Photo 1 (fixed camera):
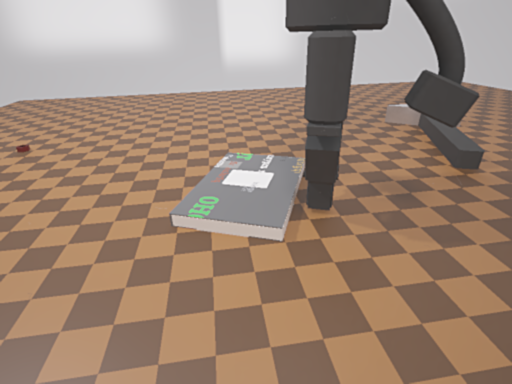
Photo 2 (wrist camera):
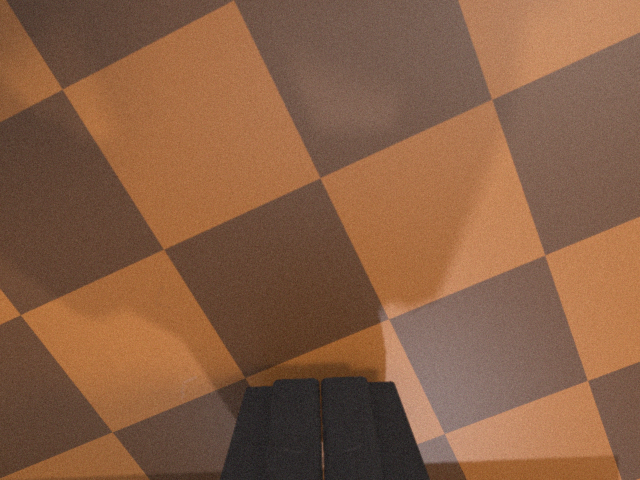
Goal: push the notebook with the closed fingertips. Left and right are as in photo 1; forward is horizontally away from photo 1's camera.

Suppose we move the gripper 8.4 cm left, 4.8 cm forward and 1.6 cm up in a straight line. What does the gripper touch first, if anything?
The notebook
